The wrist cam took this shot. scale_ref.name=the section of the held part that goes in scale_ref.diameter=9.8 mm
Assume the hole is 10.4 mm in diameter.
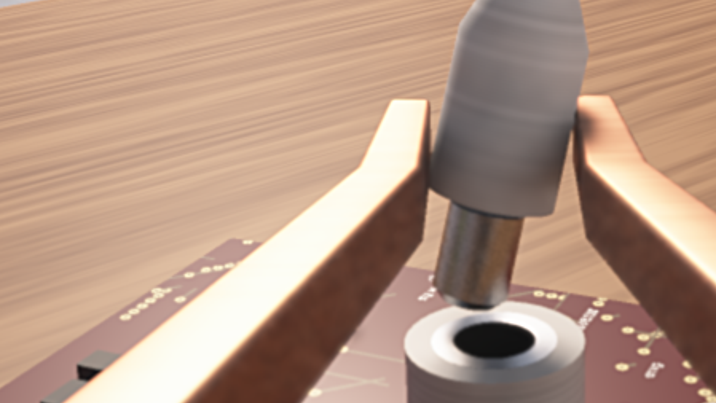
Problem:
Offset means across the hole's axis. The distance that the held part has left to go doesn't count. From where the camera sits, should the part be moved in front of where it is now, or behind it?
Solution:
in front
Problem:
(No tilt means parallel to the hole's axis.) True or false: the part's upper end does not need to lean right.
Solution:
true
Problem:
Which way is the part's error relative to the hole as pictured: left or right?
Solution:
Left
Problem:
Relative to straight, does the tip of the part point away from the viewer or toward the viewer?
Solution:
toward
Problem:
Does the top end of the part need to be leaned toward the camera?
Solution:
Yes
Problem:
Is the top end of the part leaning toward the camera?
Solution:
No
